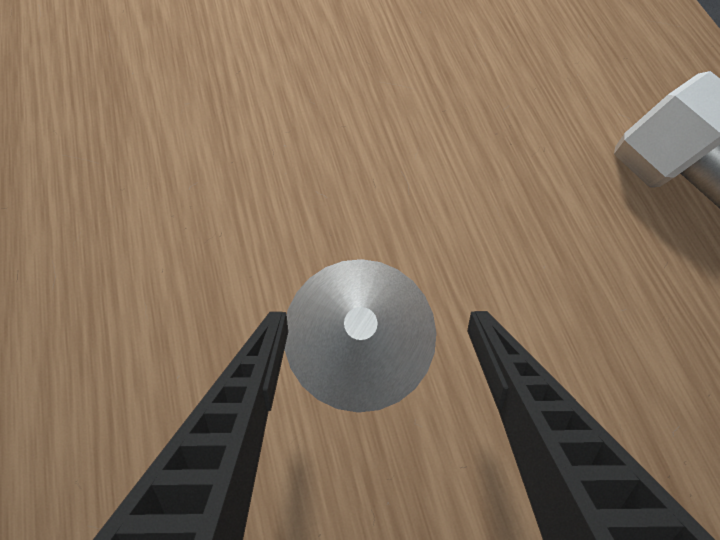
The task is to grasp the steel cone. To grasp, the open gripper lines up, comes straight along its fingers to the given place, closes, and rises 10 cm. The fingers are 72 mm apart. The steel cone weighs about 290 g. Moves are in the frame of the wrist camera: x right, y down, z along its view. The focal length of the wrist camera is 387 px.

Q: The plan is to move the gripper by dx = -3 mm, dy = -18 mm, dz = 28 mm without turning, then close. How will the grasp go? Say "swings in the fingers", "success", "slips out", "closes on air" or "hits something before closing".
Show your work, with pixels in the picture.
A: Open fingertips: [293, 275] and [446, 274]
Their height above the table: 19 mm
Way in: clear.
Between the pads: nothing. They close 3 mm to the side of it.
Answer: closes on air
